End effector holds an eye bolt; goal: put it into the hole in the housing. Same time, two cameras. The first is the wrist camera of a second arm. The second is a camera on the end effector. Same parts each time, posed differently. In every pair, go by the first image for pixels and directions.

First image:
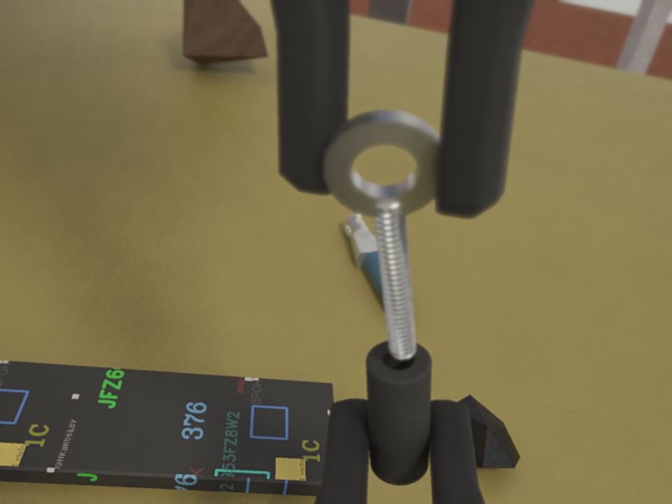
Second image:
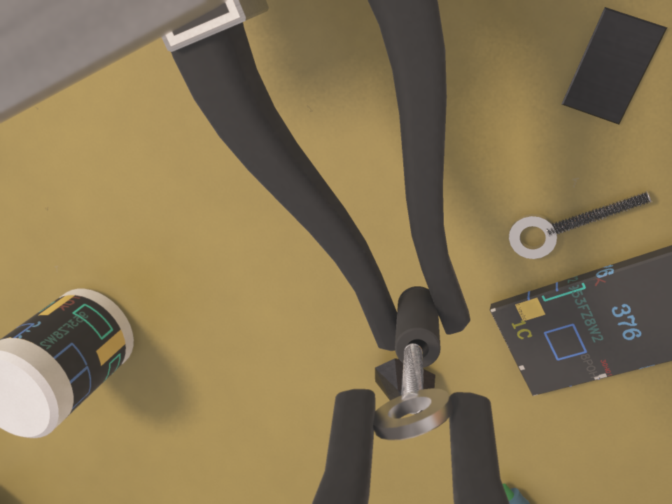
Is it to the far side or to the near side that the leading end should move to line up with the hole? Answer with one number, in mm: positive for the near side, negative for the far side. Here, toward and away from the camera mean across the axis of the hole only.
-1.0

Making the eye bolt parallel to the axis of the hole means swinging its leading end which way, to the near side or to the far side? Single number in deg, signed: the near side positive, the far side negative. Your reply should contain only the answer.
10

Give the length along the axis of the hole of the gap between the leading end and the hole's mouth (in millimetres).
2.8 mm

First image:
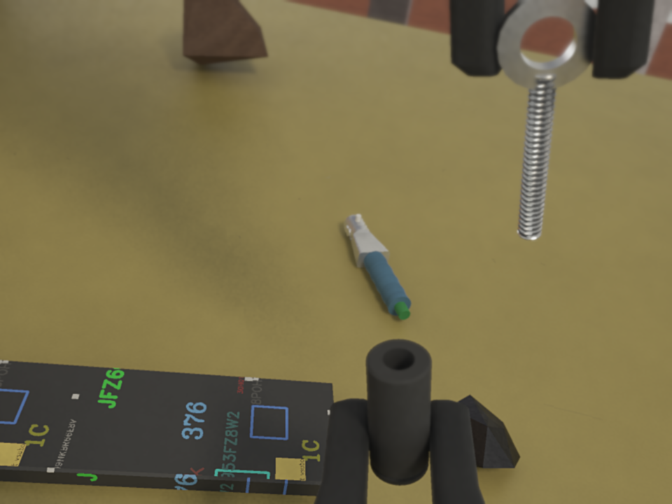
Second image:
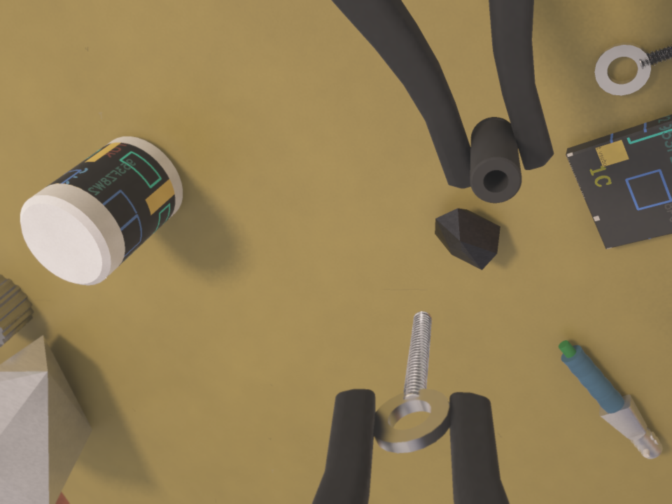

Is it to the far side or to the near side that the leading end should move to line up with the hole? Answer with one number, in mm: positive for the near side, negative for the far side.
24.9

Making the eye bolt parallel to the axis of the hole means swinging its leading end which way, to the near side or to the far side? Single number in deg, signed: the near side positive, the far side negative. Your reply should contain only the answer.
6

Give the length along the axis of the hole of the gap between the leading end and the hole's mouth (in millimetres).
7.9 mm

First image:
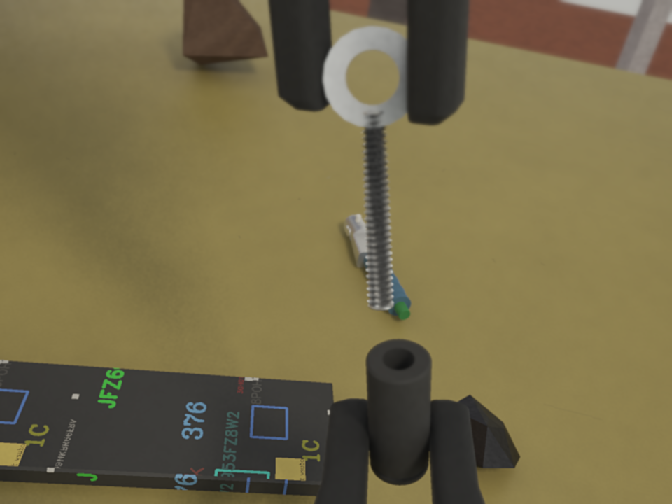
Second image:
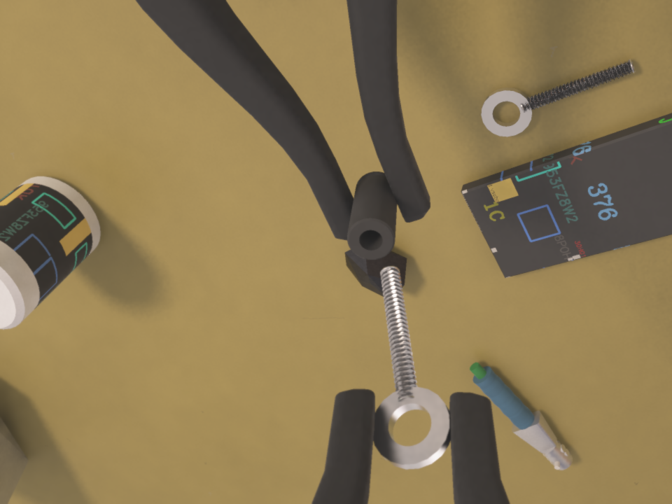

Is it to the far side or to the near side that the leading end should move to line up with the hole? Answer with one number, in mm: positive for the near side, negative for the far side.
4.8

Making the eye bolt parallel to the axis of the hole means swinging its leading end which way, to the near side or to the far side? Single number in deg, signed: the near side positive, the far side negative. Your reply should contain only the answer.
-21

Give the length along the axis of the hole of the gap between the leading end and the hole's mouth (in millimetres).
6.2 mm

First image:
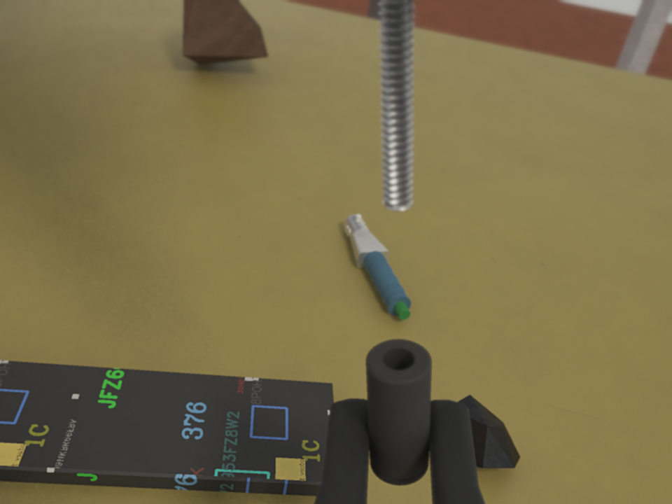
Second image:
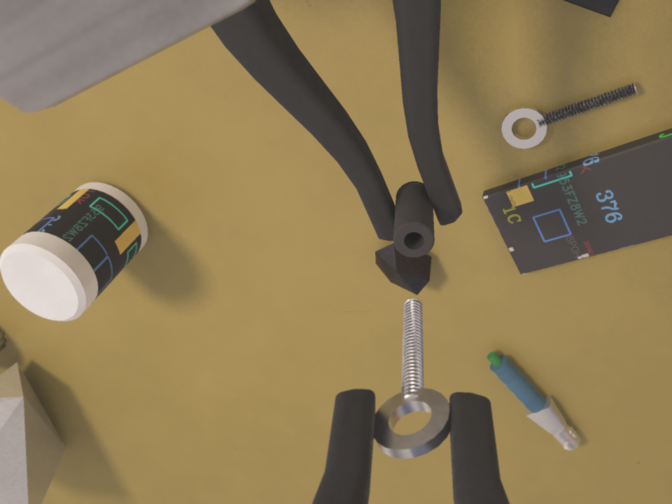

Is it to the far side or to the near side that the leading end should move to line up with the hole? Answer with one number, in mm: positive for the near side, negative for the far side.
0.0

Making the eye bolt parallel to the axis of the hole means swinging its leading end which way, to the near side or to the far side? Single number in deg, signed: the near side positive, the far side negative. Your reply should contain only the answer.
0

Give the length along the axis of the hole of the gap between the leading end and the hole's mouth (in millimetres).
26.6 mm
